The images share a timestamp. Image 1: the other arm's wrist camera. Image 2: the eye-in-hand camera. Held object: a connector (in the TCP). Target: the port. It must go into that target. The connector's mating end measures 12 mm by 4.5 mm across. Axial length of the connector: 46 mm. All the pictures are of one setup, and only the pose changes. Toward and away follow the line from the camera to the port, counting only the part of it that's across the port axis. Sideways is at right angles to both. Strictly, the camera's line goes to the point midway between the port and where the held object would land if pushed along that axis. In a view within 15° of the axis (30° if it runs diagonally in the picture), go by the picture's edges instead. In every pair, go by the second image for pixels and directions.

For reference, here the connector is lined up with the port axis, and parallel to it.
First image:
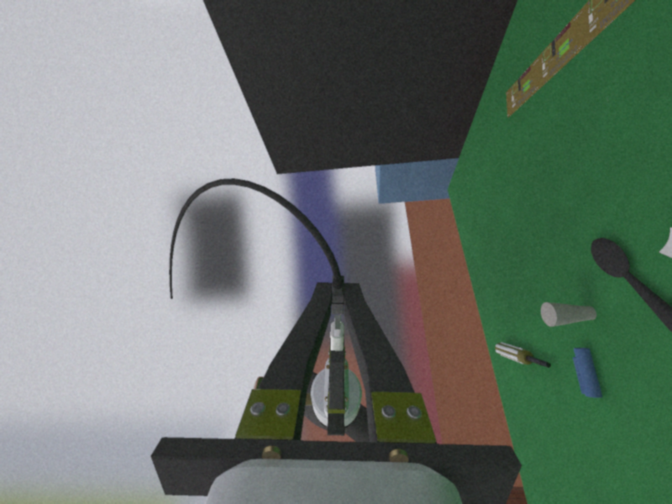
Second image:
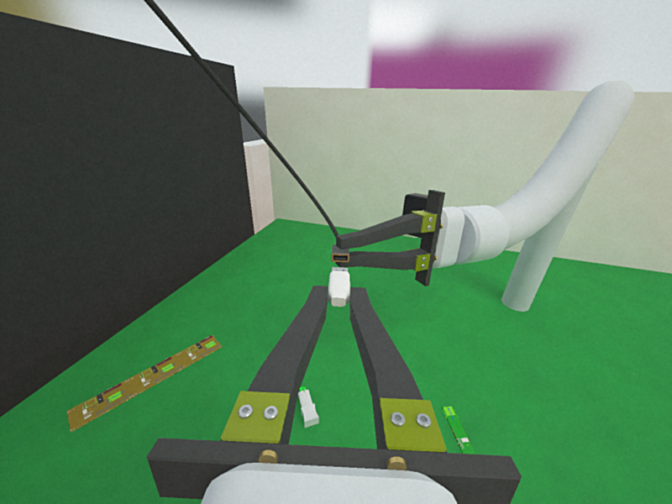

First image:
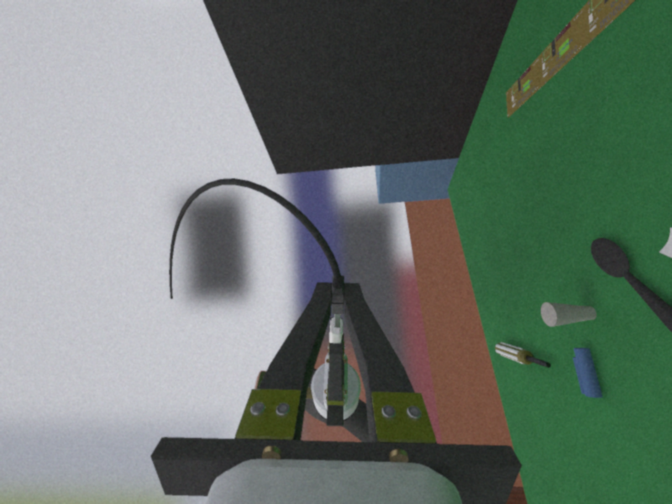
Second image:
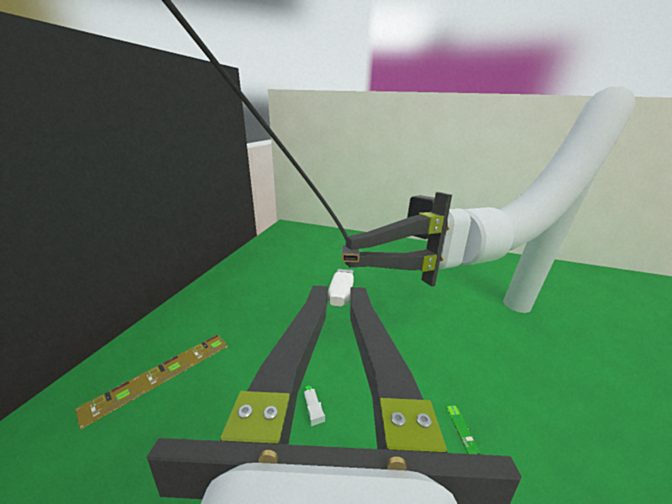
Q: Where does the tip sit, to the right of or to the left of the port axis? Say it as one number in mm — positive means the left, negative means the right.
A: +4.4

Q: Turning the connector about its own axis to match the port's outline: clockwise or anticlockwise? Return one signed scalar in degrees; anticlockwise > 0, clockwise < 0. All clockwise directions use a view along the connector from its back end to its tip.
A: 0

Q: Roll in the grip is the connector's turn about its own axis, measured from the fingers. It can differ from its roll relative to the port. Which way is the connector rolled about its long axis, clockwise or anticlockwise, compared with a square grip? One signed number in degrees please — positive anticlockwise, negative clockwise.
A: 0

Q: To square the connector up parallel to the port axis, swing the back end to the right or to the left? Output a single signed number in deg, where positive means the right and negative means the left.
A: +7

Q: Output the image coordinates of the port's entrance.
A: [350, 258]

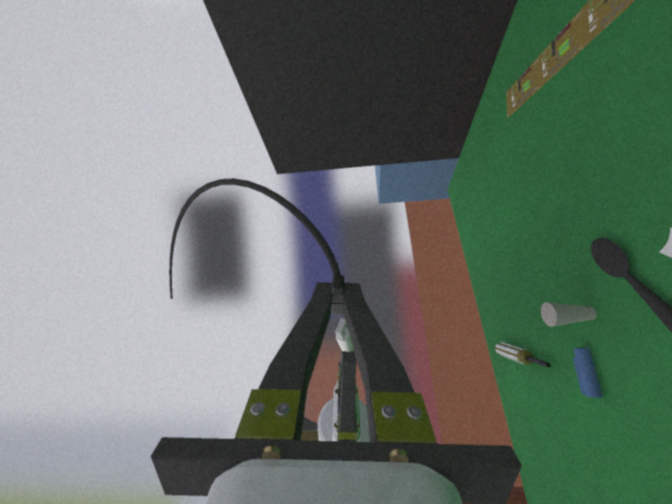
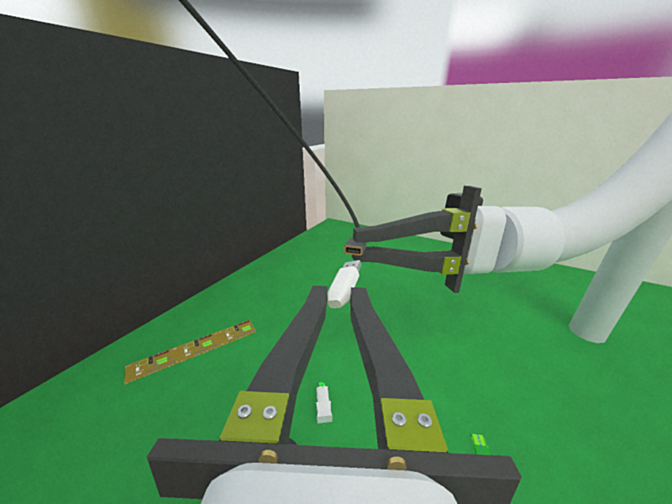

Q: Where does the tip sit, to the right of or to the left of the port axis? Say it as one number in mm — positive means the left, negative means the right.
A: -5.2

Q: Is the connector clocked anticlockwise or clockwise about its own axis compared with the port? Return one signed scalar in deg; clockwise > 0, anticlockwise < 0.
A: -21

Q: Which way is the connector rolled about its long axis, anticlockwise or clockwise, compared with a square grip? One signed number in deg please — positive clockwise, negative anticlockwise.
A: -23

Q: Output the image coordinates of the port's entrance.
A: [353, 250]

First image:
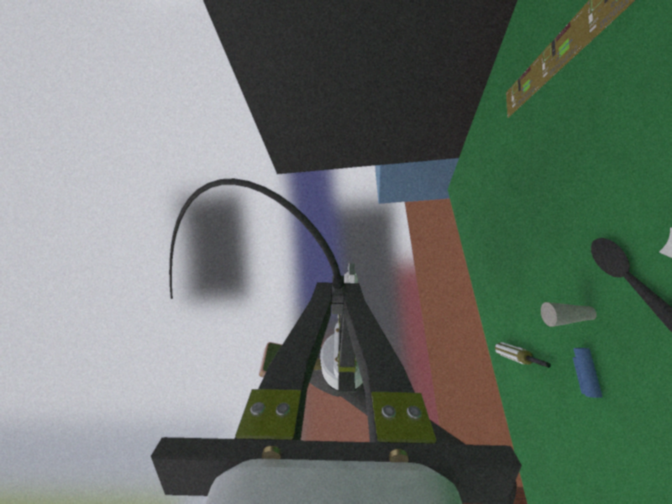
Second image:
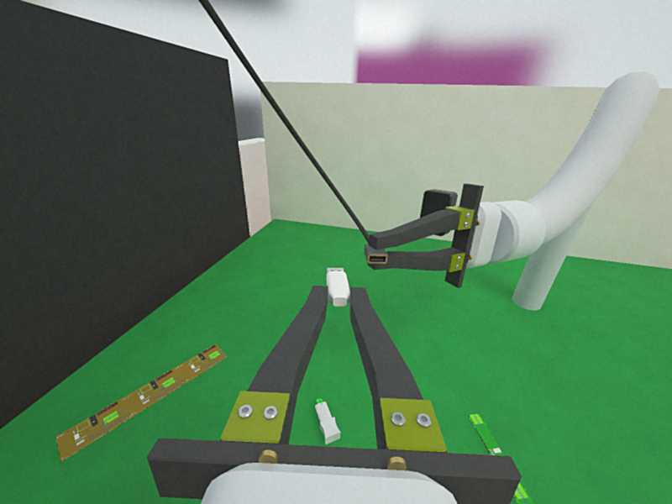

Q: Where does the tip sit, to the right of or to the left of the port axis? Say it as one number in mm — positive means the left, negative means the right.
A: +33.1

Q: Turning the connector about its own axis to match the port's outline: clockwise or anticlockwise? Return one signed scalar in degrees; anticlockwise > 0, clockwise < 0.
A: 0

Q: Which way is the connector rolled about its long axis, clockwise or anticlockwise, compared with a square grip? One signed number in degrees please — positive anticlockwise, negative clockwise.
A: 0

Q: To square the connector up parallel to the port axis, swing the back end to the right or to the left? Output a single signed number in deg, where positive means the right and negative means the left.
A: -3

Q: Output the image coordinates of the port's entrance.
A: [377, 259]

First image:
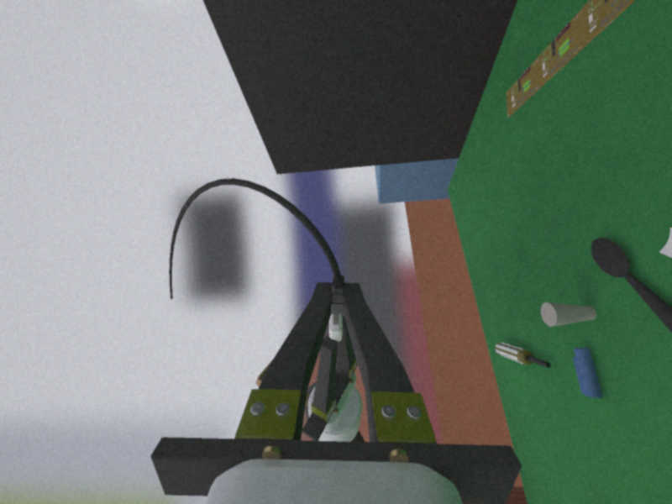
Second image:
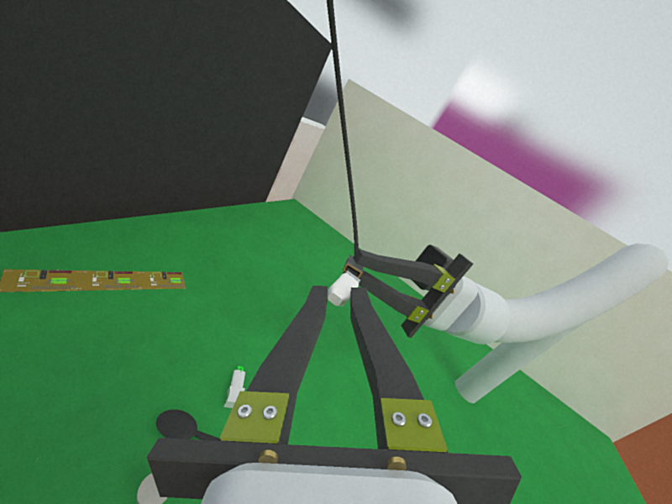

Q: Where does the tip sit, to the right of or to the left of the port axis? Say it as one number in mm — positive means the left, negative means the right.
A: -1.3

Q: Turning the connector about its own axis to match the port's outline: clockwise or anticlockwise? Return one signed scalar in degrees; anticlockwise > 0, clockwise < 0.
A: +2

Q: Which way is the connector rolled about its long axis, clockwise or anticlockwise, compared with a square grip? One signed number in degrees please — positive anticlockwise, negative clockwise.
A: -31

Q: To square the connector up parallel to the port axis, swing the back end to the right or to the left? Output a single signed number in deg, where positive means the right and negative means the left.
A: +9

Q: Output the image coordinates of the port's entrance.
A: [352, 271]
